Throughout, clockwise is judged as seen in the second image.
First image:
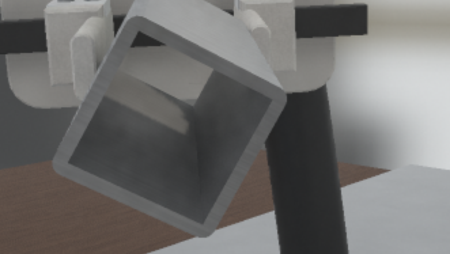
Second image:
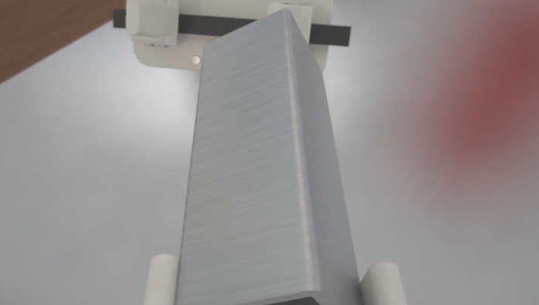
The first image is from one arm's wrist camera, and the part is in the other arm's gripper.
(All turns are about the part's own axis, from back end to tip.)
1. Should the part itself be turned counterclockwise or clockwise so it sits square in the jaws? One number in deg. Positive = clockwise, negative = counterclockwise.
31.2
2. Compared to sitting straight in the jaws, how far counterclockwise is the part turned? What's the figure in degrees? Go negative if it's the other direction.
31.2
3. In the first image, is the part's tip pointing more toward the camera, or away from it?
Toward
